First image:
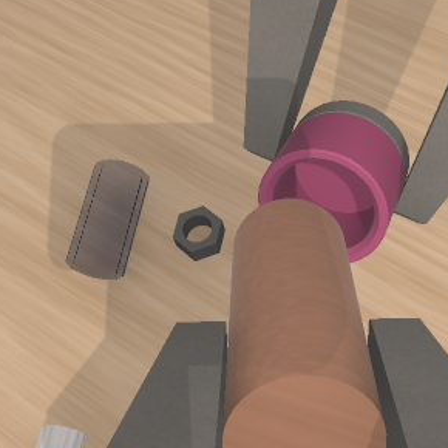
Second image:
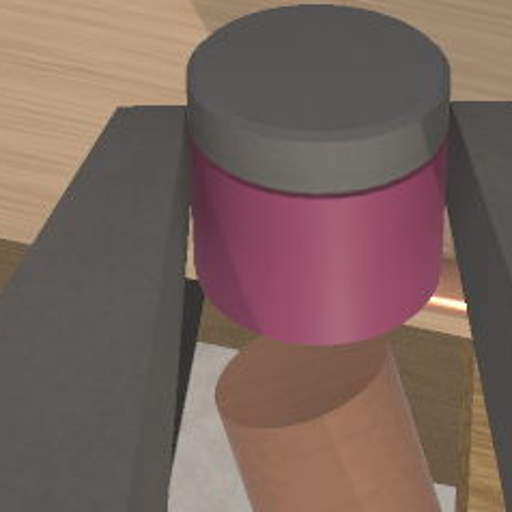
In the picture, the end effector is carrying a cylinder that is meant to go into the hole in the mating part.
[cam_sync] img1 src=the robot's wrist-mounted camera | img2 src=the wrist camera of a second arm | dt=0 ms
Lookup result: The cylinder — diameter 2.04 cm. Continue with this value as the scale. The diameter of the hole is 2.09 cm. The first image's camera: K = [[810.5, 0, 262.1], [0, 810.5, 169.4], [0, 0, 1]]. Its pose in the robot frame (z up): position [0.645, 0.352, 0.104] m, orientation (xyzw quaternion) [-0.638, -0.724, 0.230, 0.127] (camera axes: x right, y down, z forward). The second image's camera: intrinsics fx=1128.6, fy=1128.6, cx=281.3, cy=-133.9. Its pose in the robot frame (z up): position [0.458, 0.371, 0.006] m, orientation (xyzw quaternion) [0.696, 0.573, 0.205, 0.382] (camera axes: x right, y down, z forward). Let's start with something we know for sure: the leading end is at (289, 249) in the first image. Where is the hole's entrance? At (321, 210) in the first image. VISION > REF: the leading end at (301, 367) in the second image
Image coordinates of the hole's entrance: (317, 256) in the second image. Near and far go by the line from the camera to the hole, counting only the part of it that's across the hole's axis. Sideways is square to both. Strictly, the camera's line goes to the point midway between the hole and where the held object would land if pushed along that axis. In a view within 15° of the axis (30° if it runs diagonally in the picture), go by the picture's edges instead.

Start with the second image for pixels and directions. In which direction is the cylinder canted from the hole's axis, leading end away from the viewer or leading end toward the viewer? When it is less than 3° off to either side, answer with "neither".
away
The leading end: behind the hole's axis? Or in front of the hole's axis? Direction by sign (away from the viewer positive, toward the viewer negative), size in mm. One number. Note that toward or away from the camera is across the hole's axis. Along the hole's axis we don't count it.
0.0
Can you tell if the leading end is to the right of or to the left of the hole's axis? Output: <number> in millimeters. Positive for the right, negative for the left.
-1.9
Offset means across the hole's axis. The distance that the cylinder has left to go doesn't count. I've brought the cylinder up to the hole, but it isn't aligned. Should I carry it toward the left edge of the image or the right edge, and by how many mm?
The right edge, 1.9 mm
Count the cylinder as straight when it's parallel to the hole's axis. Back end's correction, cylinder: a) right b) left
b
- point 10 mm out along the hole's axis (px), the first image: (306, 237)
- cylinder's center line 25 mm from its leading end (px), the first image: (295, 326)
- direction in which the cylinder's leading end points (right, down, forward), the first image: [-0.01, -0.38, 0.92]
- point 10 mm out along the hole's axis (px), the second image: (317, 330)
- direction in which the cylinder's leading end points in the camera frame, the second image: [-0.30, -0.95, -0.12]
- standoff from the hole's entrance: 15.1 mm
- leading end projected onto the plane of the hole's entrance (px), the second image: (300, 256)
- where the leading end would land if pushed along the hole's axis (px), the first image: (312, 206)
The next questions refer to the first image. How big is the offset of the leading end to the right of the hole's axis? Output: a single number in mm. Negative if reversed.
-1.8
